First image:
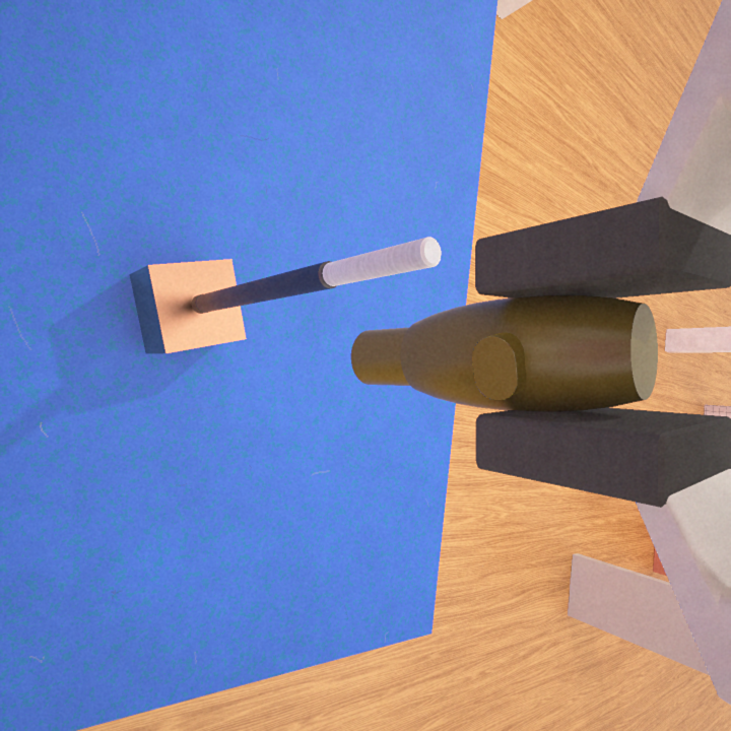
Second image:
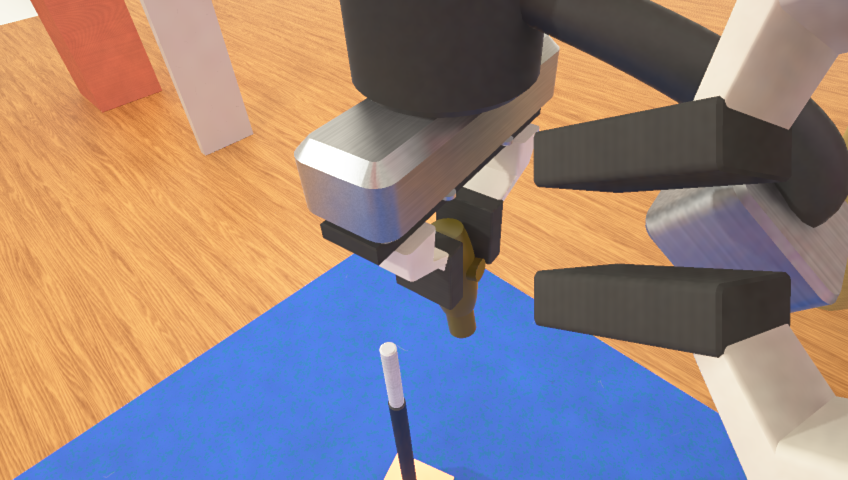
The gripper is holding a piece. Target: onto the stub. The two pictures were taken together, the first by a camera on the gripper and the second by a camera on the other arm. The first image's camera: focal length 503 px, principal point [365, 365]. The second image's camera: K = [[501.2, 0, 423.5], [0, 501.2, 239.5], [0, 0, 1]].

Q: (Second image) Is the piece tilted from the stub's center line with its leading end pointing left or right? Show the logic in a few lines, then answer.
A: Leading end at [462, 328]
50 mm back along its center line: [445, 236]
If it were straight, that would be at [463, 241]
The difference has a component of 16.1 px left
At about 2.77 px/mm, that's 16.1 / 2.77 = 5.8 mm
Its tail end leans asin(5.8 / 50) = 7° that way, so its leading end points right
Answer: Right
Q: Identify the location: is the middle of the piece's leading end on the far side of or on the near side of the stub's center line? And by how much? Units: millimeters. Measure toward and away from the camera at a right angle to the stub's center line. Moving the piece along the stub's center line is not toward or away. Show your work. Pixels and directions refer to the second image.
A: The second image: leading end at [462, 328], stub at [387, 348]
The first image: leading end at [369, 357], stub at [432, 251]
Let g be the gap along the axis, d the offset away from the second image's camera, and s the offset to the right in the second image
s ≈ 31.9 mm
In the second image it looks 2.5 mm out along the axis: 0.59 g + 0.8 d - 0.1 s = 2.5
In the first image it looks 18.7 mm across the axis (down is positive): 0.92 d + 0.4 s = 18.7
Solving: g = 0.9 mm, d = 6.5 mm
Answer: Far side, 6.5 mm
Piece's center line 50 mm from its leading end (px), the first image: [622, 352]
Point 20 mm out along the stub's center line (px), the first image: [503, 235]
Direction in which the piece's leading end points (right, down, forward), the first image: [-0.73, 0.00, 0.68]
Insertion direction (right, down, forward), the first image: [-0.63, -0.01, 0.78]
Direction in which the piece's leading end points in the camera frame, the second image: [0.17, 0.78, 0.61]
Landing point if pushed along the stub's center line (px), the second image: [462, 329]
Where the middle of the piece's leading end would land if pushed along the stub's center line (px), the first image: [366, 357]
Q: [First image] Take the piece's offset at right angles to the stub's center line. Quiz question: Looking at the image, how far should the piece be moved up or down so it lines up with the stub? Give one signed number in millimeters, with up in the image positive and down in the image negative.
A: +21.7 mm
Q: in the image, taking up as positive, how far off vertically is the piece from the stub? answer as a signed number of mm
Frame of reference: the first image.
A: -21.7 mm
